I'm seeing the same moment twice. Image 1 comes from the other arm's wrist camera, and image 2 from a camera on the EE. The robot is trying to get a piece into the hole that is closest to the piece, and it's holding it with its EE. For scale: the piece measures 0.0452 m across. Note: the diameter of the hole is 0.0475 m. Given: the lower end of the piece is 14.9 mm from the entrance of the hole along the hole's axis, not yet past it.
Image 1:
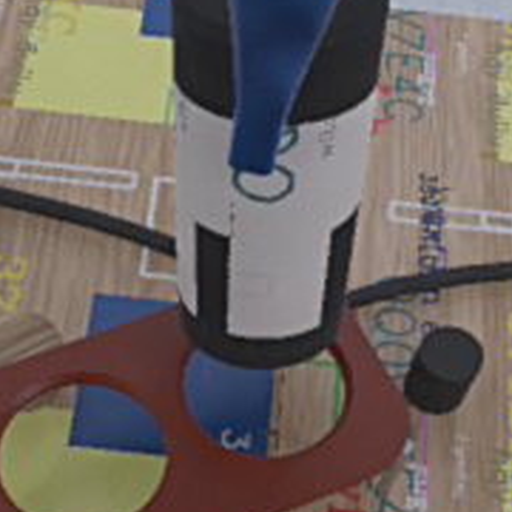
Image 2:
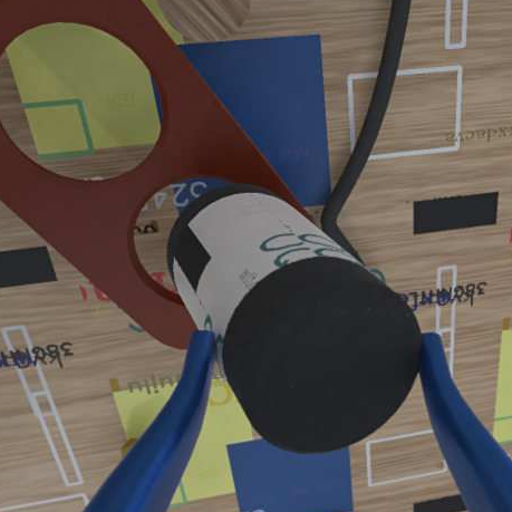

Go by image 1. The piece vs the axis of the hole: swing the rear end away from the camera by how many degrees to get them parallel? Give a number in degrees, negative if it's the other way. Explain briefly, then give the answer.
Leading end at [259, 318]
30 mm back along its center line: [265, 224]
If it were straight, that would be at [272, 244]
The difference has a component of 21.6 px further from the camera
At about 3.19 px/mm, that's 21.6 / 3.19 = 6.8 mm
Its rear end leans asin(6.8 / 30) = 13° that way, so its leading end points nearer to the camera
Final answer: -13

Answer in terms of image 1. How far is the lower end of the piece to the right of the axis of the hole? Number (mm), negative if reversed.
-4.7

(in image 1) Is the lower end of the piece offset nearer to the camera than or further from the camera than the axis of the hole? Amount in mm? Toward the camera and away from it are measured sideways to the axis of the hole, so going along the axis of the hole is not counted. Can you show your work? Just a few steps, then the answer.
Image 1: leading end at [259, 318], hole at [265, 381]
Image 2: leading end at [236, 250], hole at [205, 245]
Let g be the gap along the axis, d the offset away from image 1's camera, and s the offset to the right in image 1
s ≈ -4.7 mm
In image 1 it looks 16.4 mm out along the axis: 0.55 g + 0.83 d + 0.01 s = 16.4
In image 2 it looks 9.6 mm across the axis (right is positive): 1.0 d + 0.06 s = 9.6
Solving: g = 15.0 mm, d = 9.9 mm
Final answer: further, 9.9 mm

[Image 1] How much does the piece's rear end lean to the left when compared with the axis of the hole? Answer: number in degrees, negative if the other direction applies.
5
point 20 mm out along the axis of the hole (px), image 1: [273, 340]
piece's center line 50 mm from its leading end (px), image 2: [287, 312]
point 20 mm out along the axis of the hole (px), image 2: [206, 272]
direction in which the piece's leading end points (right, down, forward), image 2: [-0.44, -0.42, 0.79]
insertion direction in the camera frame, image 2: [-0.23, -0.53, 0.82]
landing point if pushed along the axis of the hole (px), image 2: [233, 231]
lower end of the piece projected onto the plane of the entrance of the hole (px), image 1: [254, 350]
